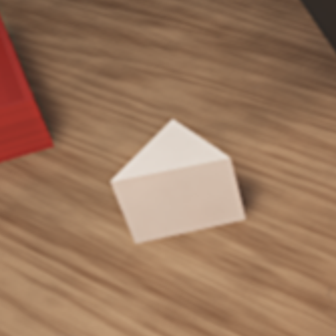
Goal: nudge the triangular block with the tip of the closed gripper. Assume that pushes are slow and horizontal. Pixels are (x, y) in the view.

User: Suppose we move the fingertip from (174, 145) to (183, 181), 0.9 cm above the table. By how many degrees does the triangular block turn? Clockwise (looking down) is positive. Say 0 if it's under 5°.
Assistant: 16
